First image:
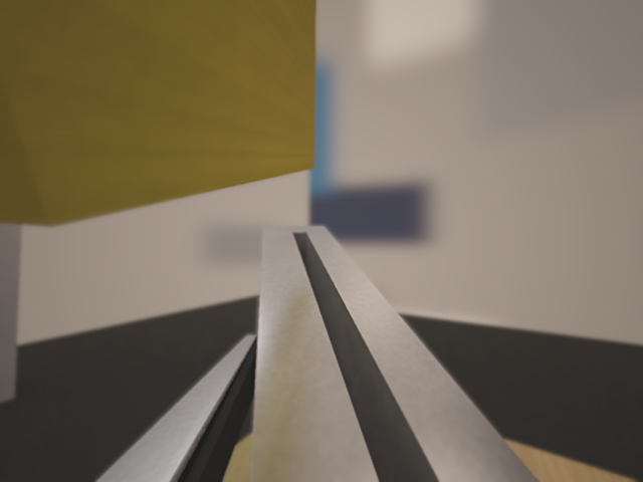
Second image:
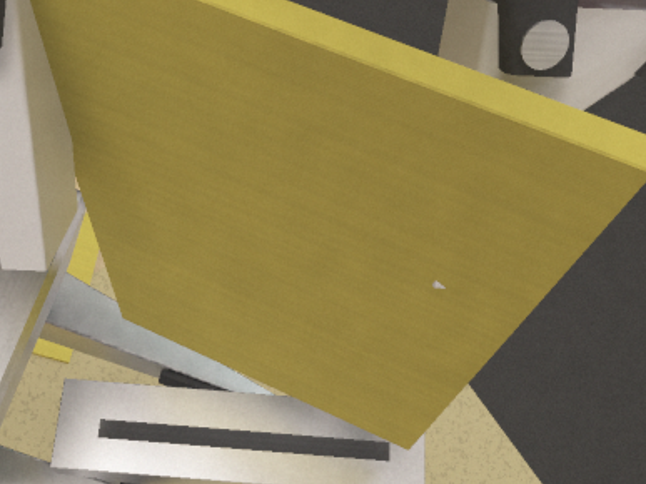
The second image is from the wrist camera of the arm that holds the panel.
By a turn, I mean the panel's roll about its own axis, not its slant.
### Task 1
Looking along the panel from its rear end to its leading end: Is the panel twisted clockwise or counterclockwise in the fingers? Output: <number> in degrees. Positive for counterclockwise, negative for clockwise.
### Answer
-24
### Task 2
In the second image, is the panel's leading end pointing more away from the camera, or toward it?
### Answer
Away
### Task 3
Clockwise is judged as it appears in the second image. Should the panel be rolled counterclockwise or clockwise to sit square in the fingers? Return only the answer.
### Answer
Counterclockwise
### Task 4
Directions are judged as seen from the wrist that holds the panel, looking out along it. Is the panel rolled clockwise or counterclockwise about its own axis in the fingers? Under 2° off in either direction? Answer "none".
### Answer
Clockwise
